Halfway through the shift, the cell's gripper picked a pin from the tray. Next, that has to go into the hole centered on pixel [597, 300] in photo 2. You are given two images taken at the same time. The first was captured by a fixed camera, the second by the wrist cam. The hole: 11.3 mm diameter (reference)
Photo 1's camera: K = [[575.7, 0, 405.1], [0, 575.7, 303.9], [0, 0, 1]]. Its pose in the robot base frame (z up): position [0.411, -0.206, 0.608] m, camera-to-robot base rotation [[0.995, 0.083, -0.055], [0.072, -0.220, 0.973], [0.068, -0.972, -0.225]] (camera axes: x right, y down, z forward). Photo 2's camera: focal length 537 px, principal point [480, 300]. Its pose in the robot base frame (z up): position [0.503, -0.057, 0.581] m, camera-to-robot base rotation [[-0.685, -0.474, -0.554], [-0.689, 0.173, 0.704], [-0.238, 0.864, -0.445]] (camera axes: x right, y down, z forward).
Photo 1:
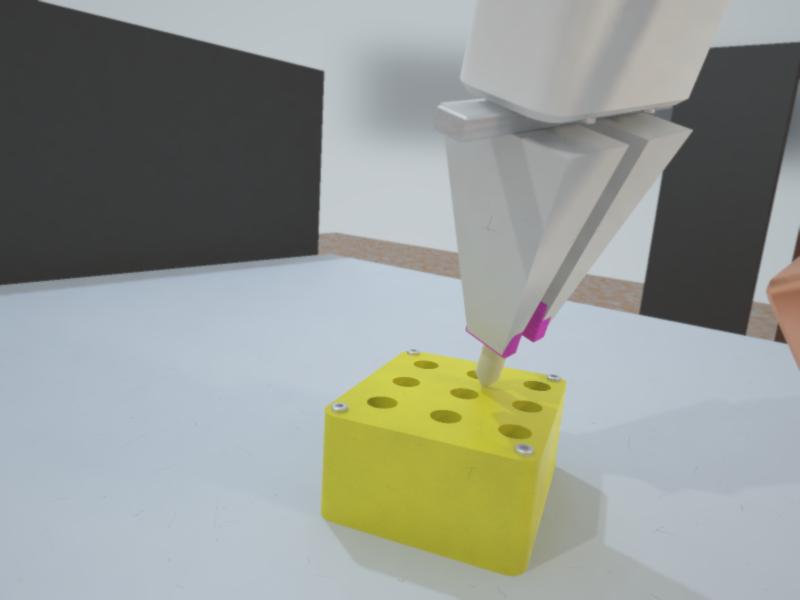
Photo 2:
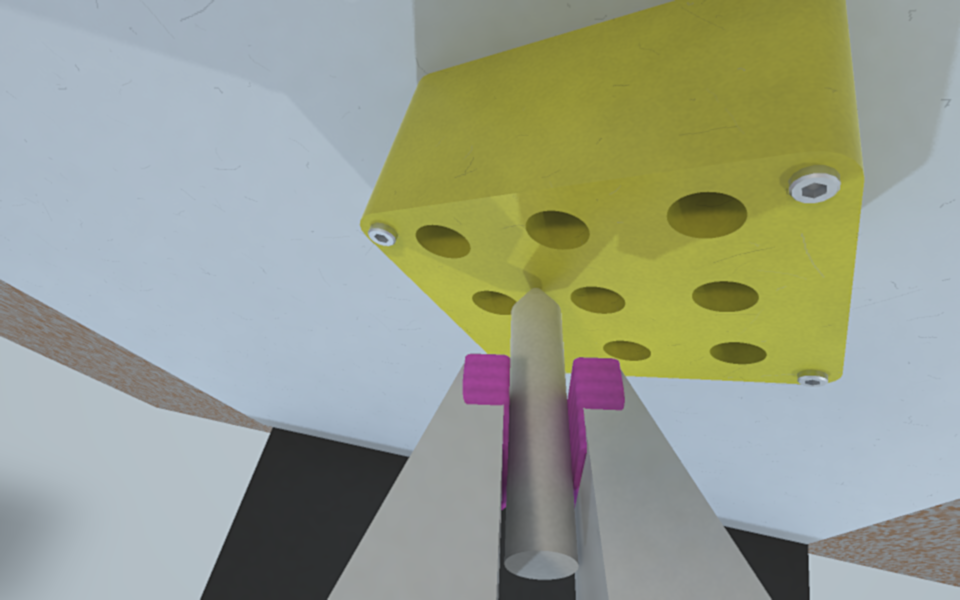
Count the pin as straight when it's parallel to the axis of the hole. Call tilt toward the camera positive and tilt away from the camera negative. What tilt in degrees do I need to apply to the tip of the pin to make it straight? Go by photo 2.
+19°
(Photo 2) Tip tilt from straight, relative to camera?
19° away from the camera.
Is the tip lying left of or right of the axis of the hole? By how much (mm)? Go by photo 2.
Left, 12.8 mm
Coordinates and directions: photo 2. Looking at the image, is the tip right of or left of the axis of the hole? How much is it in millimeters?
Left, 12.8 mm
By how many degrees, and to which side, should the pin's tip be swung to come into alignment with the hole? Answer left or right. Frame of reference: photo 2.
10 degrees, right
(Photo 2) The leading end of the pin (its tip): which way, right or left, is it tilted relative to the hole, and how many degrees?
Left, 10°
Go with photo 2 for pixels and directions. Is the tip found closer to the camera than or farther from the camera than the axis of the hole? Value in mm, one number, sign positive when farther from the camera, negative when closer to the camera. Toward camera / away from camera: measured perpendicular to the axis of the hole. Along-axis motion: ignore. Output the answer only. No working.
0.5
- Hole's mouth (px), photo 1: [464, 393]
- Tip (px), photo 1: [484, 384]
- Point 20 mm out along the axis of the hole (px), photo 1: [469, 343]
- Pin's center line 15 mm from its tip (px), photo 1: [493, 355]
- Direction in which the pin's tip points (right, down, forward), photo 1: [-0.16, 0.82, 0.56]
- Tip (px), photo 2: [535, 293]
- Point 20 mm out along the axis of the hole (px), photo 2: [582, 391]
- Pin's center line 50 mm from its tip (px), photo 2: [540, 529]
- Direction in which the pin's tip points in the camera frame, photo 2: [0.06, -0.69, 0.73]
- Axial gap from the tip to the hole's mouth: 0.7 mm
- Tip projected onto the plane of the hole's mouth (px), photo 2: [536, 290]
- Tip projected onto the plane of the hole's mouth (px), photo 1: [484, 386]
